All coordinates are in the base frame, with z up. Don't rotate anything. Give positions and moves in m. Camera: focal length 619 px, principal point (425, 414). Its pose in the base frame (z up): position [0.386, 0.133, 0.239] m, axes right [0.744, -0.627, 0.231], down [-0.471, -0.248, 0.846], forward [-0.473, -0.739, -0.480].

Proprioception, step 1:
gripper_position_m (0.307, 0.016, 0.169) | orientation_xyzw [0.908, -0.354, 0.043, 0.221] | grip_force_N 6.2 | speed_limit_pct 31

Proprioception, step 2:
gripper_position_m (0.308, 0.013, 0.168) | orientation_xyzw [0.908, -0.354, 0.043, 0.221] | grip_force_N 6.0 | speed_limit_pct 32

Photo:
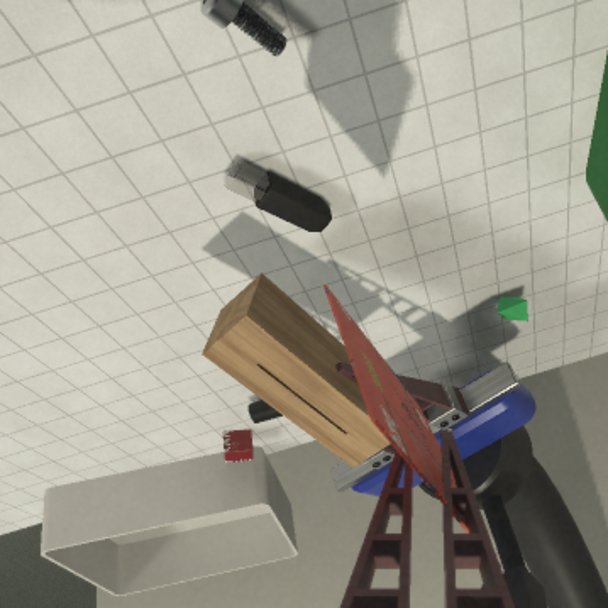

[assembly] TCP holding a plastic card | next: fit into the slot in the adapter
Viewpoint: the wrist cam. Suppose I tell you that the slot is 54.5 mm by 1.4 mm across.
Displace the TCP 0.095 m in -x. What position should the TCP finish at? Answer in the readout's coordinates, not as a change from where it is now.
(0.213, 0.013, 0.168)
